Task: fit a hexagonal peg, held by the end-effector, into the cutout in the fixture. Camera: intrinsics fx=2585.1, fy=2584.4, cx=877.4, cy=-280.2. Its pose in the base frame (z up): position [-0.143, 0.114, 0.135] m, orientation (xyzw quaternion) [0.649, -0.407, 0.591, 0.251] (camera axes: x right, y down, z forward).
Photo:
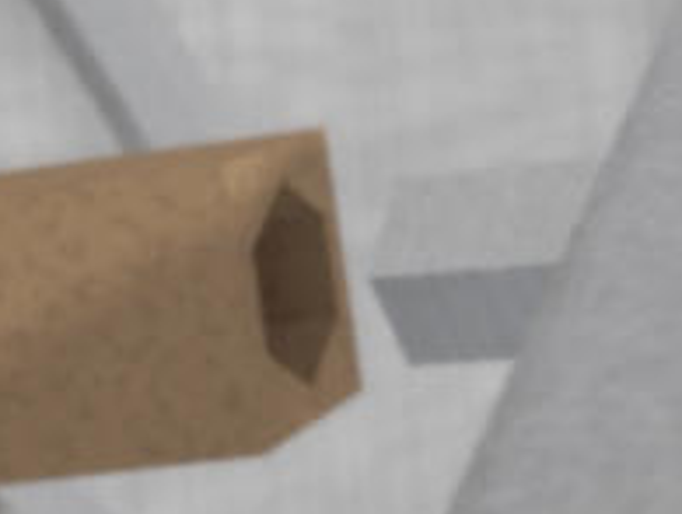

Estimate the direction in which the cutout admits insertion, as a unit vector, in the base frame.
[0.00, 0.00, -1.00]

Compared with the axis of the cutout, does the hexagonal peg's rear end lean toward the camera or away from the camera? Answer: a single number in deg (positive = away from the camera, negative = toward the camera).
-17

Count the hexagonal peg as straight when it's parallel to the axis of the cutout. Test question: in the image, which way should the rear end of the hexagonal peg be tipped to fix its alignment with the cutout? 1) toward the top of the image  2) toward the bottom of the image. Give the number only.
1

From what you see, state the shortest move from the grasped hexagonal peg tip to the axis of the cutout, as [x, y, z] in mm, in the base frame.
[1.3, -2.8, 0.0]

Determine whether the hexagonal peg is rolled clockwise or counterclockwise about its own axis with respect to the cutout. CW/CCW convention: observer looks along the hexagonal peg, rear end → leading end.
counterclockwise

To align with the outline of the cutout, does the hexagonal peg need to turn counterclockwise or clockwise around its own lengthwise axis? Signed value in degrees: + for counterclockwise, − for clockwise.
-23

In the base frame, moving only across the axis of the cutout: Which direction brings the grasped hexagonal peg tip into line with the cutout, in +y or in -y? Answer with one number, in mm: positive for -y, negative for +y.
2.8

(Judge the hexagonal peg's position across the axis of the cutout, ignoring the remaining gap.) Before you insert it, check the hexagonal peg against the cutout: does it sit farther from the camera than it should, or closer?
Closer

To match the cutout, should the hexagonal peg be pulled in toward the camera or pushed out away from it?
Pushed out
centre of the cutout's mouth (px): (296, 283)
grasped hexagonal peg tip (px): (434, 266)
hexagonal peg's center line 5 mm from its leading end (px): (515, 259)
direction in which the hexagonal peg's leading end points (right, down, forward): [-0.88, 0.16, 0.45]
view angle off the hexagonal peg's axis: 52°
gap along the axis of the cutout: 8.8 mm
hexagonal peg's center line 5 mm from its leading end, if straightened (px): (528, 254)
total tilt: 17°
